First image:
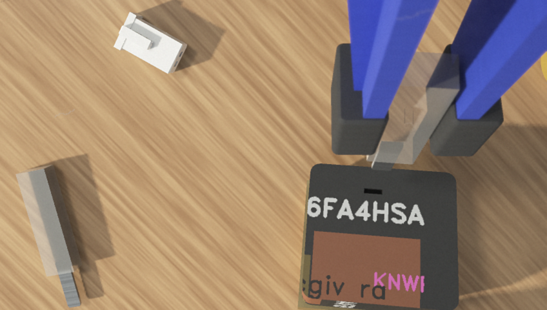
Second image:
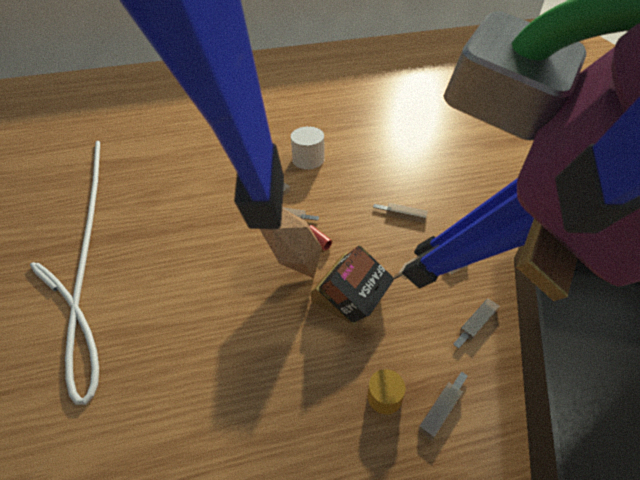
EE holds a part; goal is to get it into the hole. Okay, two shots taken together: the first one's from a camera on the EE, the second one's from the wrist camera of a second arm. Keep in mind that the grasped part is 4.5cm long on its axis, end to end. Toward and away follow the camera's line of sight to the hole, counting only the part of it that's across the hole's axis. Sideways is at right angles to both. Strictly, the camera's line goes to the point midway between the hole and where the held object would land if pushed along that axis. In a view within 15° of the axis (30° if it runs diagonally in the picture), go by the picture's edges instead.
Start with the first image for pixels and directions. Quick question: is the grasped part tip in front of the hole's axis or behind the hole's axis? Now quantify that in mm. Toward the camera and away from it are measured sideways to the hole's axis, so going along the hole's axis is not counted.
1 mm in front

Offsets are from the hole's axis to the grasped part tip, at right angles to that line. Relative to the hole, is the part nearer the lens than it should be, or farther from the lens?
Nearer

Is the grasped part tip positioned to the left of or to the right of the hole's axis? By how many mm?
1 mm left

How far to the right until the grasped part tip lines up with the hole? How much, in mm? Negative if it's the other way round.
1

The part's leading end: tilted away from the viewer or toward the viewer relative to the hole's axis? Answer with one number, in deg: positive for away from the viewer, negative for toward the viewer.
-0.3

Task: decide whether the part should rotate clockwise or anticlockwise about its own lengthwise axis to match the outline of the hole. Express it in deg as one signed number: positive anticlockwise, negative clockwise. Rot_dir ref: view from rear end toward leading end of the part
0.0

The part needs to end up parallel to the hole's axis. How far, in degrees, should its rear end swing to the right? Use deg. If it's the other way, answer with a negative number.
-0.6
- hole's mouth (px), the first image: [373, 191]
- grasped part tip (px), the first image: [380, 168]
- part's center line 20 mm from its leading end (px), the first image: [396, 134]
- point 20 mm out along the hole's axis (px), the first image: [384, 165]
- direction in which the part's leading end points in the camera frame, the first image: [0.03, 0.34, 0.94]
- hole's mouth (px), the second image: [376, 288]
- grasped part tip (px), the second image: [393, 277]
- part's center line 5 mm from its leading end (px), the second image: [398, 275]
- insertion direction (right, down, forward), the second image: [-0.42, 0.40, 0.82]
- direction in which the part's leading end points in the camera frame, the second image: [-0.42, 0.39, 0.82]
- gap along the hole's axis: 20 mm
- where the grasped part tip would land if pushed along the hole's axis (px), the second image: [376, 287]
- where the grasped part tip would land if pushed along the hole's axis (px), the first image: [370, 193]

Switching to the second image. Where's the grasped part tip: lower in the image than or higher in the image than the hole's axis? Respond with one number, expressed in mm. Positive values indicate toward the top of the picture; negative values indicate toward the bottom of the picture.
1

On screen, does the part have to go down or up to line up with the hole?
Down
